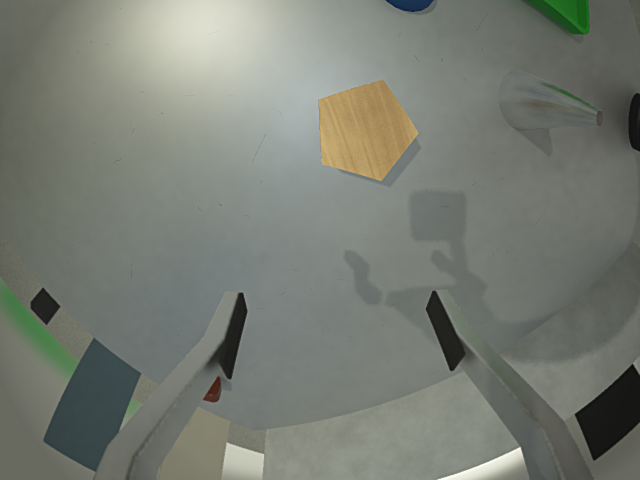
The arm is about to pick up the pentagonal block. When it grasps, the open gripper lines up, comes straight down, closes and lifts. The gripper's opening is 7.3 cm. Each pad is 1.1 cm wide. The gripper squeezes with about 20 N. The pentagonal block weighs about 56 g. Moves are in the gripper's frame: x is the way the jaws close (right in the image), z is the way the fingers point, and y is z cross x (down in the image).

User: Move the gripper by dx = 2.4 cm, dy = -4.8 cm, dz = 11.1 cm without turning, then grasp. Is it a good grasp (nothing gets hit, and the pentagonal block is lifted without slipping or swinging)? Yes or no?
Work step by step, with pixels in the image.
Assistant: Open fingertips: [311, 130] and [413, 136]
Their height above the table: 1.1 cm
Way in: clear.
The fingers overlap it by 2.2 cm from their tips.
Width at the pads: 6.2 cm
Once gripped, the pads press on it about 20° from head-on.
Weight: about 56 g
Center of mass: [361, 128], 0.4 cm horizontally from the middle of where it's gripped
The pads can hold that.
Answer: Yes
